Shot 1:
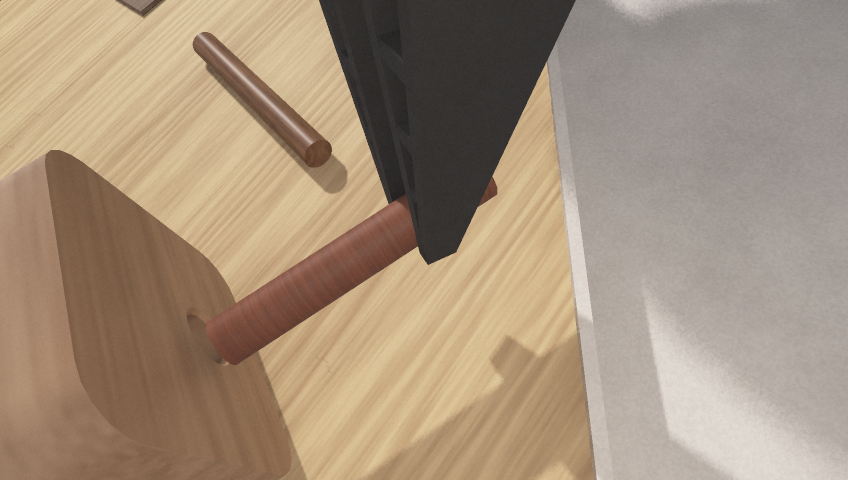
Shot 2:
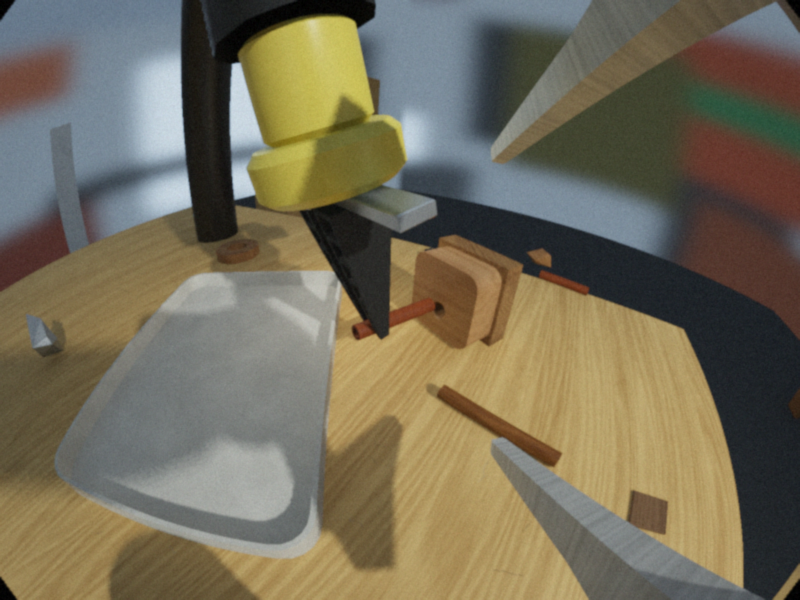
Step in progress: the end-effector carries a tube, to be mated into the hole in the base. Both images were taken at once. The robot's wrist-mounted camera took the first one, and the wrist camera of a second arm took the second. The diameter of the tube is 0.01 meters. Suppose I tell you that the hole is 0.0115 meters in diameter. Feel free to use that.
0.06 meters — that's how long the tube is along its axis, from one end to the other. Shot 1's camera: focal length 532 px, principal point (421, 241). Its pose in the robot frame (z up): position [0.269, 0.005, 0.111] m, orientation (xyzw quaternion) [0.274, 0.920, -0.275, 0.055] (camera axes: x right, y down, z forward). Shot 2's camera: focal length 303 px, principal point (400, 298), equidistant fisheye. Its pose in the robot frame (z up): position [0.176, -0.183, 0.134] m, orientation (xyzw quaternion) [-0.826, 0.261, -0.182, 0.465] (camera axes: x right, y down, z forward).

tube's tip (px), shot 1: (222, 342)
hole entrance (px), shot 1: (209, 335)
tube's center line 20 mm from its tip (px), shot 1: (311, 285)
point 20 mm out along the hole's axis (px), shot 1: (294, 282)
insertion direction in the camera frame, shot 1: [-0.84, 0.53, -0.05]
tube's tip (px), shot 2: (429, 304)
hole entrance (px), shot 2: (438, 310)
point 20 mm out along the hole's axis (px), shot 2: (416, 319)
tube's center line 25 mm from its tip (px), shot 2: (401, 315)
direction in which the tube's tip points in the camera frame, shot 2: [0.79, -0.27, 0.55]
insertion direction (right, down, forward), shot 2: [0.80, -0.26, 0.54]
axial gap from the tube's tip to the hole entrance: 4 mm
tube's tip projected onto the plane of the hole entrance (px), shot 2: (433, 303)
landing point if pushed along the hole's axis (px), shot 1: (206, 352)

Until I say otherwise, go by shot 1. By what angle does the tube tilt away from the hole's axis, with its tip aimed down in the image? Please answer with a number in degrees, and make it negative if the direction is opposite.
+1

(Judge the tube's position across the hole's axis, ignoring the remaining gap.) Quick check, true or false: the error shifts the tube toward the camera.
True

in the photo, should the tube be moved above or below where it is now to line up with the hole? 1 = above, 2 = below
1

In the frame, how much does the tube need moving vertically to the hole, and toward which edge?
3 mm, toward the top edge

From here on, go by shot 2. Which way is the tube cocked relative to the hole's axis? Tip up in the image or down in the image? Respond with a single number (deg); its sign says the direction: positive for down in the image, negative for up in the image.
-1
